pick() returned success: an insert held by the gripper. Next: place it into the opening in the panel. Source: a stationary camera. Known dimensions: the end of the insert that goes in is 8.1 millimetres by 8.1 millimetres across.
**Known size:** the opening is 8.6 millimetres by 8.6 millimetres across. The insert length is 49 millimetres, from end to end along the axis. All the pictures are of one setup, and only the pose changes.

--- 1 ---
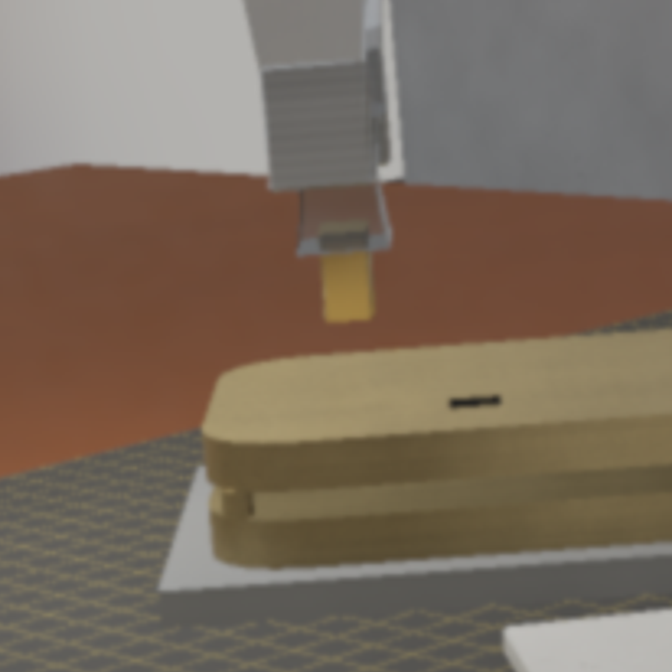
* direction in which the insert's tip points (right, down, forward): [0.09, 0.99, 0.08]

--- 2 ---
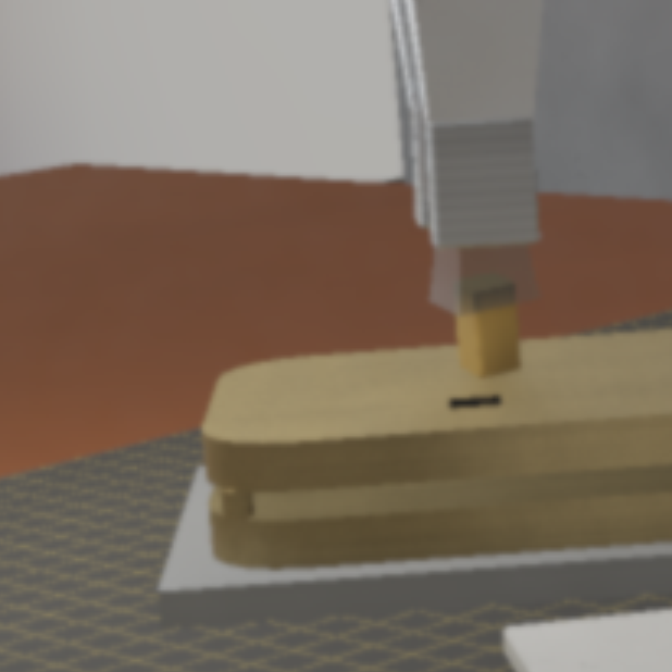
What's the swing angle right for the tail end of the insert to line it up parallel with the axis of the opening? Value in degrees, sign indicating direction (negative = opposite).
0
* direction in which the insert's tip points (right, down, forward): [0.09, 0.99, 0.13]

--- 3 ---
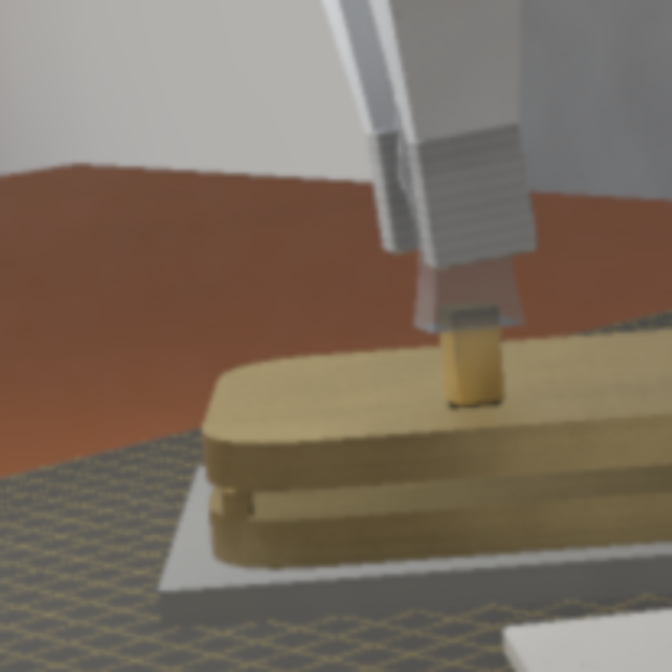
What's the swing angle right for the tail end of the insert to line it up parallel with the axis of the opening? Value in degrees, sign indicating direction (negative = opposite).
-1
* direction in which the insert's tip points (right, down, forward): [0.07, 1.00, -0.05]

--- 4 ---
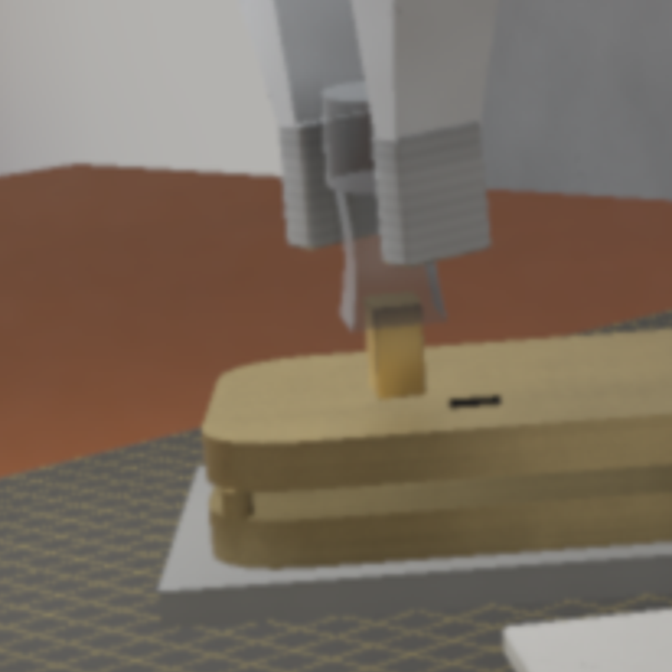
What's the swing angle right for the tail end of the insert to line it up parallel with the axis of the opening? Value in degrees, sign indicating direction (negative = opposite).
-1
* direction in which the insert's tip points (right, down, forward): [0.06, 0.99, 0.08]

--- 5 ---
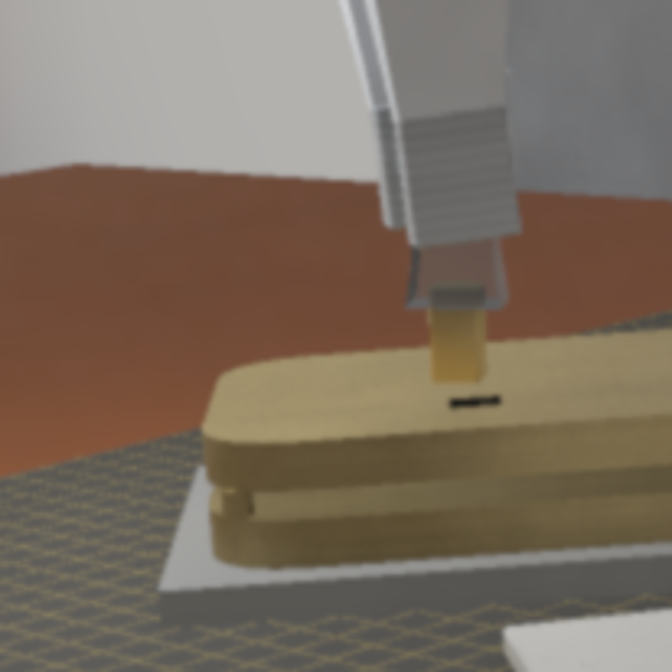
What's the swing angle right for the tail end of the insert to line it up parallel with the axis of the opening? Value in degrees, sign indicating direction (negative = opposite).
-3
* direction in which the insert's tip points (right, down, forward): [0.02, 1.00, -0.02]

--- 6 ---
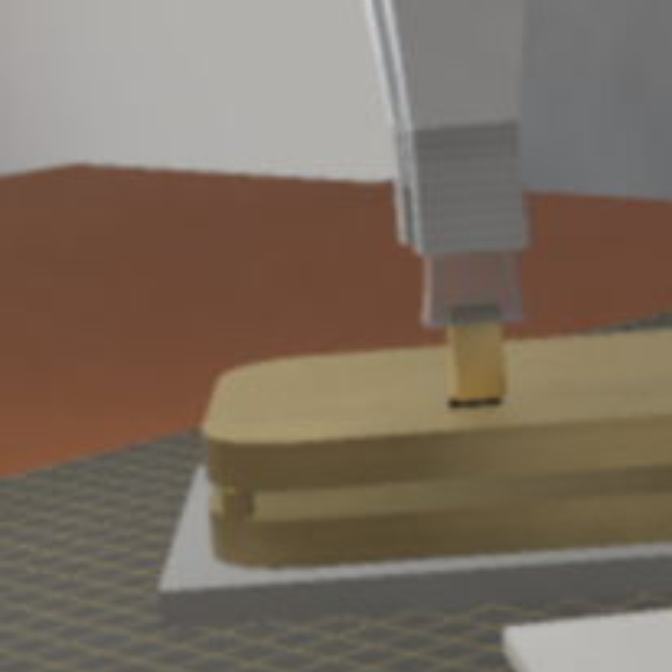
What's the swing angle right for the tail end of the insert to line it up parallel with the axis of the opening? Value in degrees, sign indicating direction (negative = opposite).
0
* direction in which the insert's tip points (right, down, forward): [0.08, 0.99, -0.07]

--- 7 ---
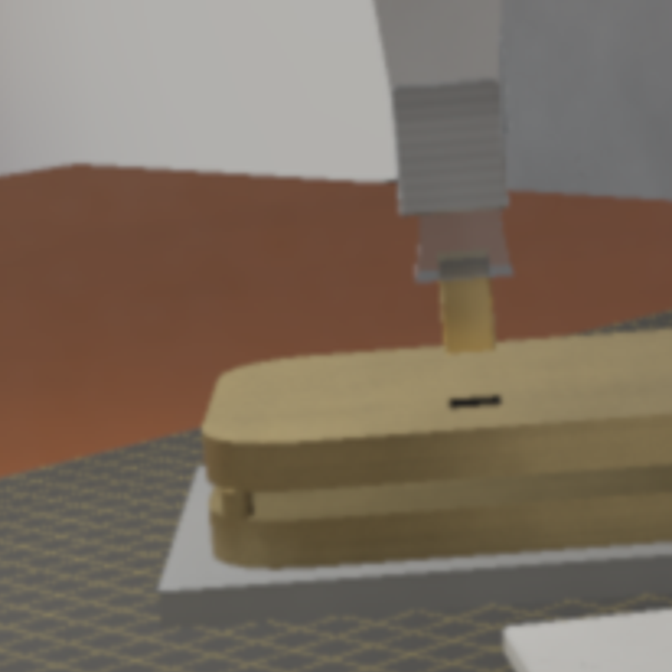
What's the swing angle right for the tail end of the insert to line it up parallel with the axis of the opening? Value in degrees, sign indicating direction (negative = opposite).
0
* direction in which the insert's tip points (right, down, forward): [0.08, 1.00, -0.01]
